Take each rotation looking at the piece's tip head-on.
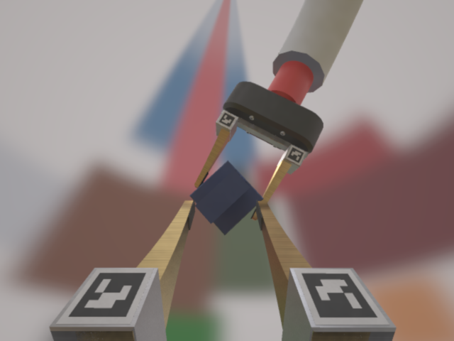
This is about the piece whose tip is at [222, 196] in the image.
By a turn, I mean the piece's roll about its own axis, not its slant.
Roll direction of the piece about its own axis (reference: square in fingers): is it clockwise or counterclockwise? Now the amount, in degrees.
Clockwise, 18.3°
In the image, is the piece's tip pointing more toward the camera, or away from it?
Toward
